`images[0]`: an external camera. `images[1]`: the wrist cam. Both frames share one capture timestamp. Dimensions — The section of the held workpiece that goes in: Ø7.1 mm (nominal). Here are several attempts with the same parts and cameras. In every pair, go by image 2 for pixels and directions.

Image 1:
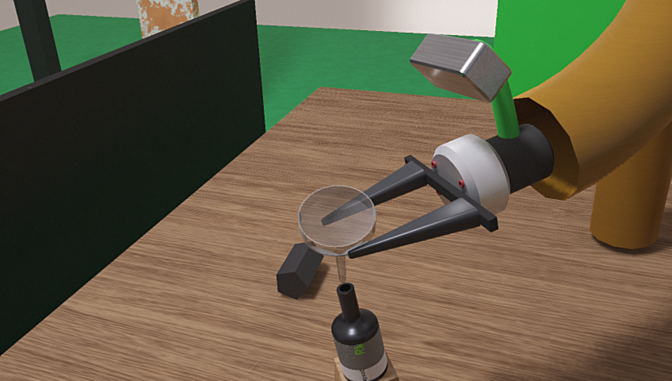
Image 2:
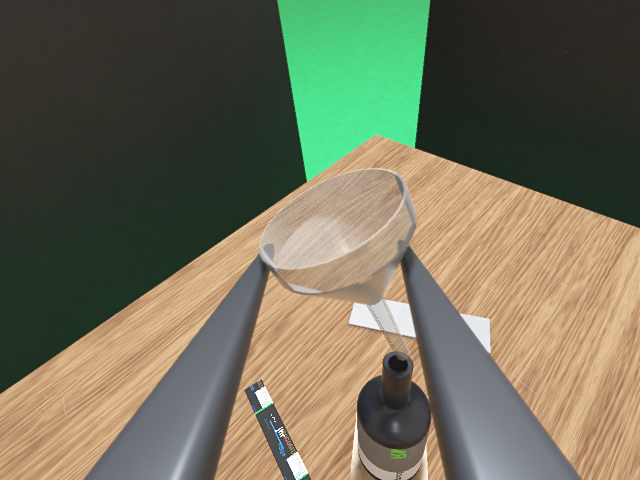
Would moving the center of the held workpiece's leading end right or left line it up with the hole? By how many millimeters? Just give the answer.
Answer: 1.7 mm left

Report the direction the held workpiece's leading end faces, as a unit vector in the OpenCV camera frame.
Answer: [0.43, 0.75, 0.51]

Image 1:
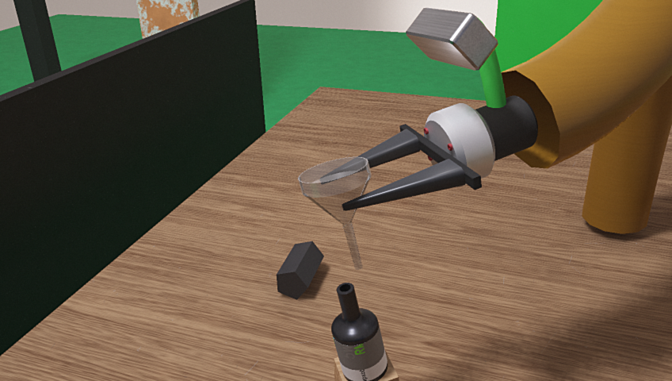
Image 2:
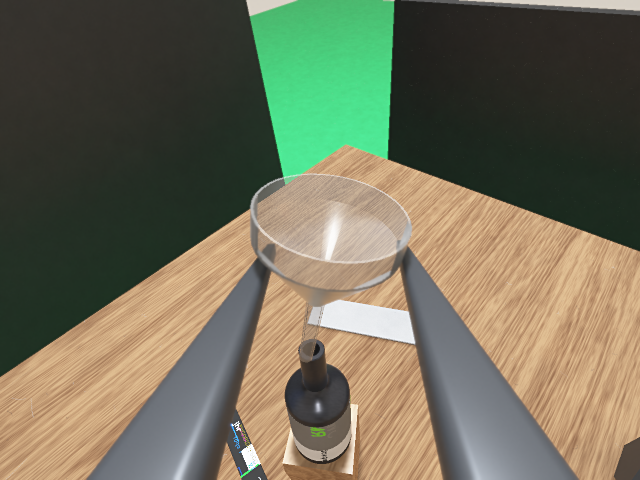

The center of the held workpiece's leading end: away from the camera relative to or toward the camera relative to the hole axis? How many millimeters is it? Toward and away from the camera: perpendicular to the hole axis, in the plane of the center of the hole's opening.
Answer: 12.9 mm toward

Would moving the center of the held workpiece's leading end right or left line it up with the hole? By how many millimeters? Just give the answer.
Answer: 3.0 mm right

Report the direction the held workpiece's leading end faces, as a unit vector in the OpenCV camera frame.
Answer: [-0.13, 0.79, 0.59]

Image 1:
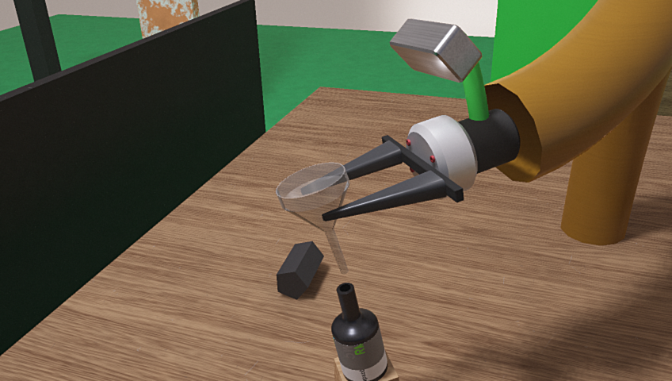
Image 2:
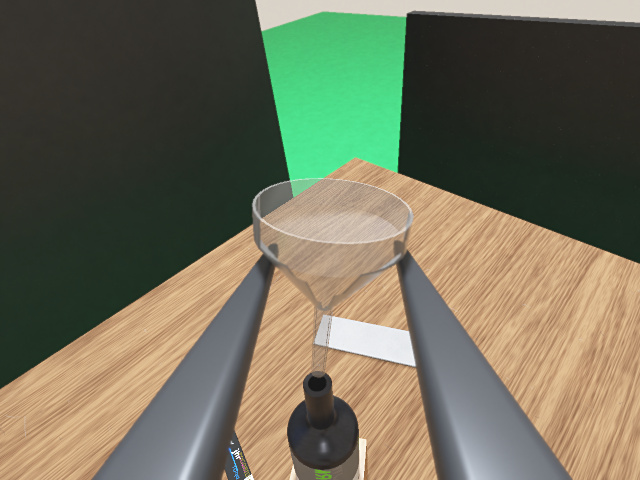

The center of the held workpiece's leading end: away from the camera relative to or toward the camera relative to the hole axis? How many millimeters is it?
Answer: 3.3 mm toward

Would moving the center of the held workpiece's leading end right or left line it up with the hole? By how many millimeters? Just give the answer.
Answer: 0.9 mm left

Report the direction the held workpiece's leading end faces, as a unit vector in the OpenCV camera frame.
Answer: [-0.06, 0.87, 0.48]

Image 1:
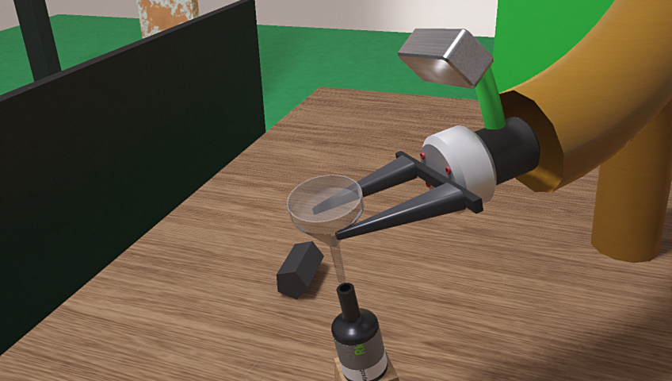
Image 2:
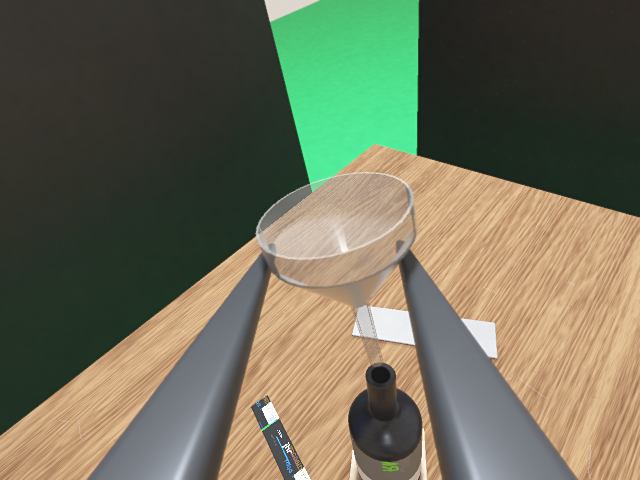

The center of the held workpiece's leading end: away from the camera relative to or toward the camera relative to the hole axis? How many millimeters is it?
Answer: 1.1 mm away

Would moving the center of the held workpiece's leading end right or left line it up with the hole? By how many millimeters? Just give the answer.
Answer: 1.2 mm right

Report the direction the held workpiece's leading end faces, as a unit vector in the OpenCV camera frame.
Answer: [0.27, 0.80, 0.53]

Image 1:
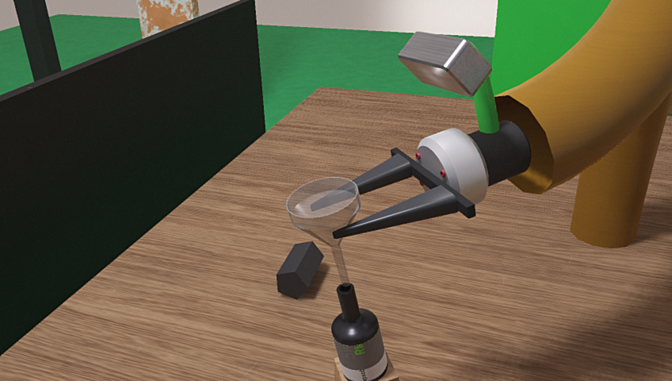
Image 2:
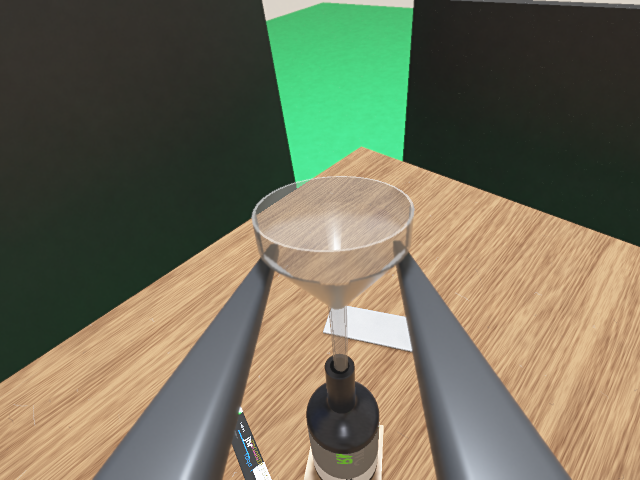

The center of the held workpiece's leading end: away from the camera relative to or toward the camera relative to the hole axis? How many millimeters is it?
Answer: 1.7 mm toward

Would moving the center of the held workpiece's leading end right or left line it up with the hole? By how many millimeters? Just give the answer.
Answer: 0.6 mm left

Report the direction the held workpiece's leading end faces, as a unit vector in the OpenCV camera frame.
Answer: [0.07, 0.84, 0.53]
